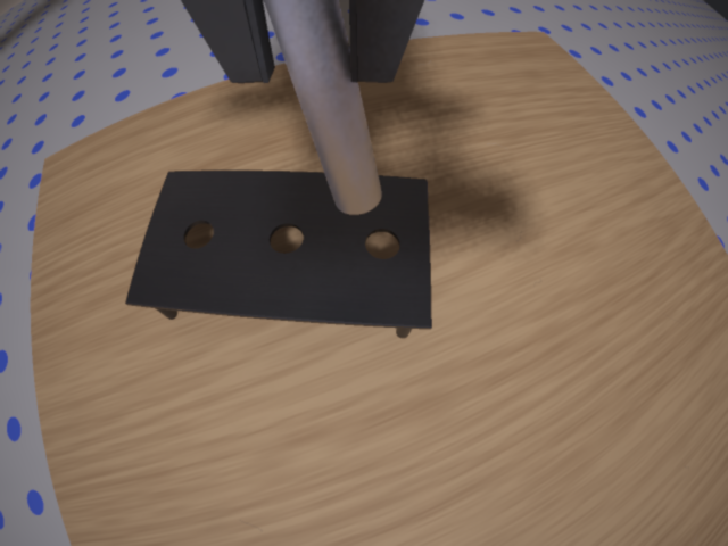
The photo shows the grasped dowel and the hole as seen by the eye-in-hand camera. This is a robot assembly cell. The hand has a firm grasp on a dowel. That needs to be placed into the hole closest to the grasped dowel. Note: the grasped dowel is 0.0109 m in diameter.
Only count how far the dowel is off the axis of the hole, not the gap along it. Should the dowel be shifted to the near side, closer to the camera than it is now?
No
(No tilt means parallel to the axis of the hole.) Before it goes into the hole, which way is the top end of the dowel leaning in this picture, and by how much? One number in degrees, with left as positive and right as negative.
13°
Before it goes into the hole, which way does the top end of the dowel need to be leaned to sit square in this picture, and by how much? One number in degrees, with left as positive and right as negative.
-13°
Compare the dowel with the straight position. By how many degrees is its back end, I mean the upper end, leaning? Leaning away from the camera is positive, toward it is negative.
+6°
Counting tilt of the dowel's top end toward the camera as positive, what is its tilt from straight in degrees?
-6°
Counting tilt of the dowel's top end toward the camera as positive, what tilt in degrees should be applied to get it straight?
6°
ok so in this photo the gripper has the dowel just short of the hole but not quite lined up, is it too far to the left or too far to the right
too far to the left
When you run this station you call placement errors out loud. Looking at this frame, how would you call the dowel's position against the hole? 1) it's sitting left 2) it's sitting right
1
